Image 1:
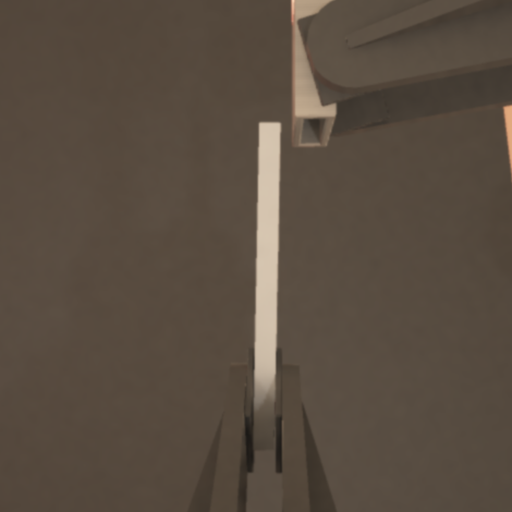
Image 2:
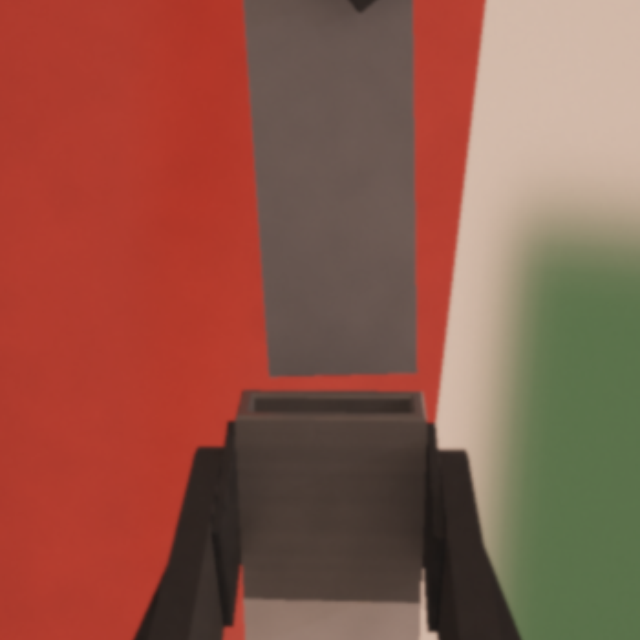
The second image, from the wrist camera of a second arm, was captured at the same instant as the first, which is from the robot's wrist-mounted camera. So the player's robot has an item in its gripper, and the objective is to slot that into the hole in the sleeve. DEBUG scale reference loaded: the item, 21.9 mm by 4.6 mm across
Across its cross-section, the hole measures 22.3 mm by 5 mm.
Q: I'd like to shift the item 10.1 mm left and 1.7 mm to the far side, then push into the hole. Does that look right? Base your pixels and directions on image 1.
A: Not yet. That move goes the wrong way. Shift the item 10.1 mm right and 1.7 mm to the far side. Then guide it straight in.
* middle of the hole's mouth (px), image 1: (312,133)
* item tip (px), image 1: (270,134)
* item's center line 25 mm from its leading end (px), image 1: (268,238)
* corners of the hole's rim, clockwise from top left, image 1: (303,119), (326,118), (319,145), (300,145)
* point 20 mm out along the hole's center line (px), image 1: (312,215)
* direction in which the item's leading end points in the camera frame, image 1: [0.02, -1.00, -0.01]
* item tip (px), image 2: (342,369)
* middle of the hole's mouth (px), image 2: (331,403)
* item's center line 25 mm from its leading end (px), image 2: (336,206)
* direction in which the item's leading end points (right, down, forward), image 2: [0.06, 0.93, 0.35]
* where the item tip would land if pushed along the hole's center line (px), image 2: (342,373)
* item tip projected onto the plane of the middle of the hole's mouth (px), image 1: (270,132)

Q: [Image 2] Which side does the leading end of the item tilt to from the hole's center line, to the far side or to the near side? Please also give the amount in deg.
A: 1.2° to the near side

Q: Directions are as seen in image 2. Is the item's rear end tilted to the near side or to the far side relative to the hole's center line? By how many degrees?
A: 1.2° to the far side
